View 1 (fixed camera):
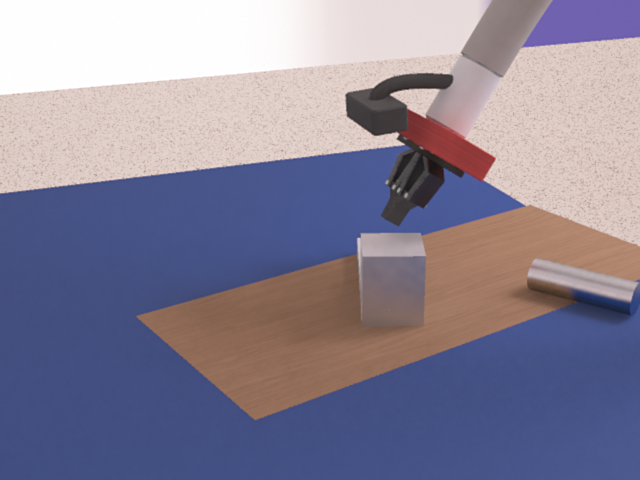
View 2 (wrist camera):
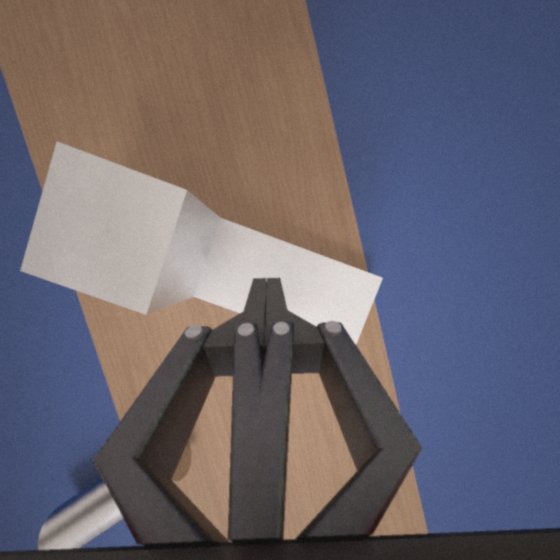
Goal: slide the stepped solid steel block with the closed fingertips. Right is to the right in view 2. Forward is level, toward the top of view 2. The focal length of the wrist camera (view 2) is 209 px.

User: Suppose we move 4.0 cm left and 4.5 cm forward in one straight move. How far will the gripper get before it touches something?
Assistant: About 4.0 cm
